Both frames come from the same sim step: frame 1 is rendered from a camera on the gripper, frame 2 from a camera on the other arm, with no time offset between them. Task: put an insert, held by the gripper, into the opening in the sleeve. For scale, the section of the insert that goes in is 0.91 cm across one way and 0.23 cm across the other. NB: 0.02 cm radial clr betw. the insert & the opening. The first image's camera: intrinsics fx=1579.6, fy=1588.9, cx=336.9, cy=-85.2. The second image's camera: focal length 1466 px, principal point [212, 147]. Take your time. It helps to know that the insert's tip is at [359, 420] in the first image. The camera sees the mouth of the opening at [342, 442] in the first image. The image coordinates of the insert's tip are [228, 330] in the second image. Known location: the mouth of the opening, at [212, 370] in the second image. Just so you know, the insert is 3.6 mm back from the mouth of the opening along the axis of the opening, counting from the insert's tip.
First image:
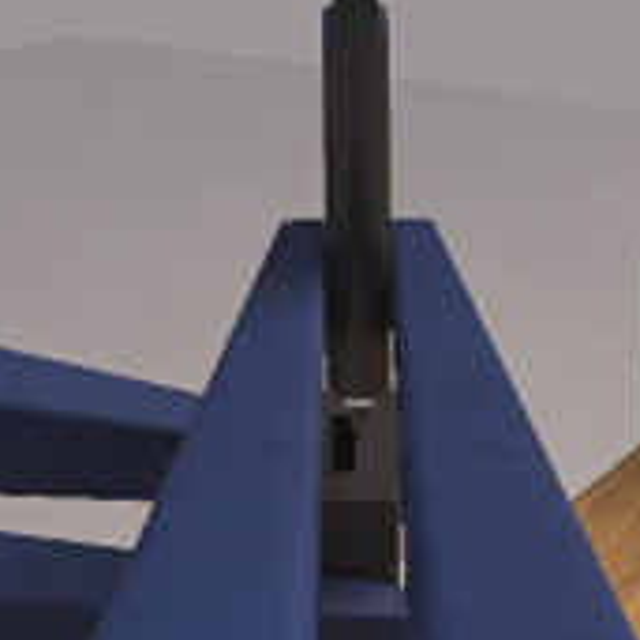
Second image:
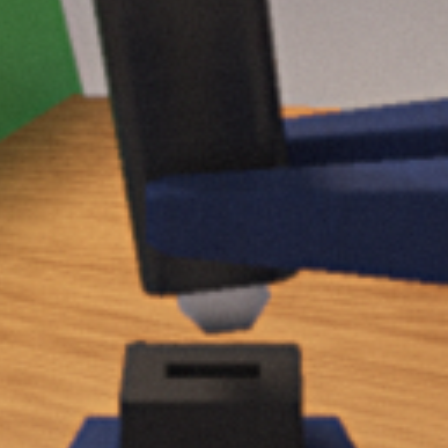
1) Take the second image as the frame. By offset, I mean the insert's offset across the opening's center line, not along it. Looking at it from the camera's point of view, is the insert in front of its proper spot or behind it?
behind
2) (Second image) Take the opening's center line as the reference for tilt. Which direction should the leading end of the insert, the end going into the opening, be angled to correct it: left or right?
left
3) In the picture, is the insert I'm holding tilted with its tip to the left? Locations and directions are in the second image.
No
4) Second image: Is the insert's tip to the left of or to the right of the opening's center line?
Right
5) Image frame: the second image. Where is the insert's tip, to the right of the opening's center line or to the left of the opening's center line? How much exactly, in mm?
Right, 1.7 mm
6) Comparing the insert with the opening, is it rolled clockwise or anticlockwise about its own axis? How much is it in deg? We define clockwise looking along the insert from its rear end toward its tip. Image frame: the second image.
Anticlockwise, 2 deg
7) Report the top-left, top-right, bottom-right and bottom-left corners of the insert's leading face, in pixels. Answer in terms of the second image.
[206, 330], [250, 324], [251, 330], [206, 335]
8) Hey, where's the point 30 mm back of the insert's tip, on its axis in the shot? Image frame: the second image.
[187, 45]
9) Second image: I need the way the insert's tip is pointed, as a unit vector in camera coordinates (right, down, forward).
[0.13, 0.91, 0.39]
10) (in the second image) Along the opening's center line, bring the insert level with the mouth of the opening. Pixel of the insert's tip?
[228, 361]
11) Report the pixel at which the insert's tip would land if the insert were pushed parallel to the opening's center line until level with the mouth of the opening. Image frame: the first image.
[359, 452]
